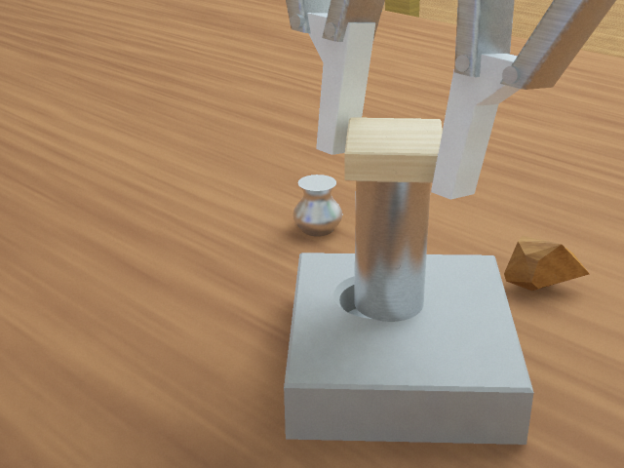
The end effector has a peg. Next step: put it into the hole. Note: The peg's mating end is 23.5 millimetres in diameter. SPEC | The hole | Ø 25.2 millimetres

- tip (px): [388, 302]
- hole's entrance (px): [376, 295]
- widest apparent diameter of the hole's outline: 73 px
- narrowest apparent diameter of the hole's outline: 39 px
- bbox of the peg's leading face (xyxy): [354, 283, 423, 321]
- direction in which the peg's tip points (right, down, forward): [0.01, 0.88, 0.47]
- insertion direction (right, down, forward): [0.01, 0.88, 0.47]
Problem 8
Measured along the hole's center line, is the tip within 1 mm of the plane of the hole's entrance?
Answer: yes
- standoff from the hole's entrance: 0 mm
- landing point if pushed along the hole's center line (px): [388, 302]
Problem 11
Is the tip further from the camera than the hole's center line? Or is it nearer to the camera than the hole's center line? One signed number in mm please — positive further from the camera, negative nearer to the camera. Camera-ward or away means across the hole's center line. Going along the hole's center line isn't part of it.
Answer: -4
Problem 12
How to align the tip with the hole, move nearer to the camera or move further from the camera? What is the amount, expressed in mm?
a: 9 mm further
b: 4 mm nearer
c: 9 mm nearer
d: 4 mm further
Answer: d
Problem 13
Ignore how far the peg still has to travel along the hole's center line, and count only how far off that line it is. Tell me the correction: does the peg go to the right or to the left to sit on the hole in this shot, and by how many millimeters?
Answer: To the left, 4 millimeters
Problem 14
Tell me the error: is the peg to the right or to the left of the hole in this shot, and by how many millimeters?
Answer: To the right, 4 millimeters
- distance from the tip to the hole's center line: 6 mm
